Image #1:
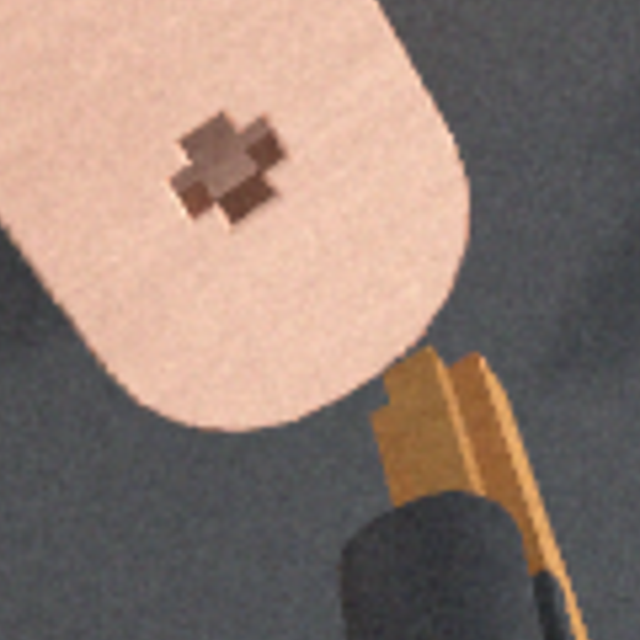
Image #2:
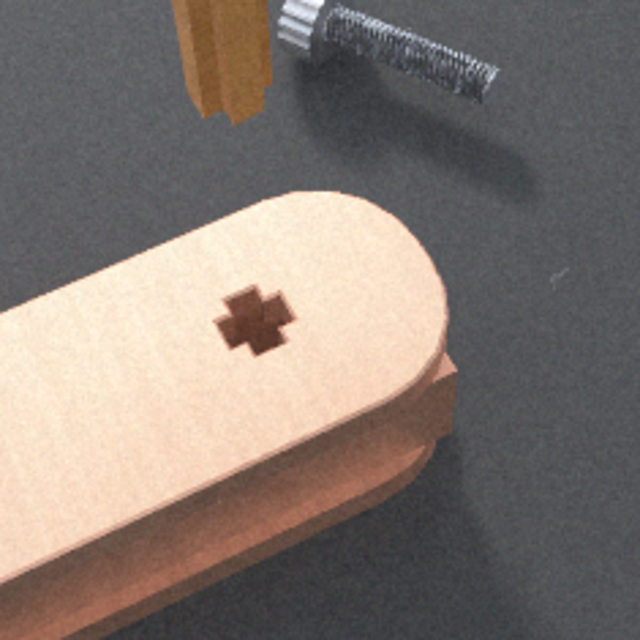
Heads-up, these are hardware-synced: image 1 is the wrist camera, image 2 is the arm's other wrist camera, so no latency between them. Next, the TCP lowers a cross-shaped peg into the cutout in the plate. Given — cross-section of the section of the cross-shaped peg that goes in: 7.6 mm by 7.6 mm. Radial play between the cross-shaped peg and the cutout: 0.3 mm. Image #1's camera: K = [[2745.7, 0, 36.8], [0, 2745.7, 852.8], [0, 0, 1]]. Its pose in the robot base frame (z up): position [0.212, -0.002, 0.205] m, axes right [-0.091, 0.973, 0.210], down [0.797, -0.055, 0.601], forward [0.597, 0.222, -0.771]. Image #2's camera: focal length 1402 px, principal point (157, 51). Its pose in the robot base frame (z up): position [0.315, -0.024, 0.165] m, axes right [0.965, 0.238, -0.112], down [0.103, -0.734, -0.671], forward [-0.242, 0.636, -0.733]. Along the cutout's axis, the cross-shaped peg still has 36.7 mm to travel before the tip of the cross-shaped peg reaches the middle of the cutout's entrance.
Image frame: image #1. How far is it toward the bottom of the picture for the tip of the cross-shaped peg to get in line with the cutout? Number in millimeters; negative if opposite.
0.5
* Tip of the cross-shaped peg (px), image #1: (436, 401)
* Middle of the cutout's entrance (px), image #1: (228, 171)
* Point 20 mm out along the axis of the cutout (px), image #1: (307, 294)
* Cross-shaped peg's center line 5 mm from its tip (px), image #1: (448, 443)
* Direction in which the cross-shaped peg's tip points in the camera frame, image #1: [-0.04, -0.64, 0.77]
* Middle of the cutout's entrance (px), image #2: (255, 320)
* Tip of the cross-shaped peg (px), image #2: (230, 89)
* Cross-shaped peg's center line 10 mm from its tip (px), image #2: (223, 33)
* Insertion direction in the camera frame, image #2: [0.11, 0.67, 0.73]
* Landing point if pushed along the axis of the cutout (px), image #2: (253, 295)
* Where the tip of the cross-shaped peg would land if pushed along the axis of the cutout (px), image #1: (272, 160)
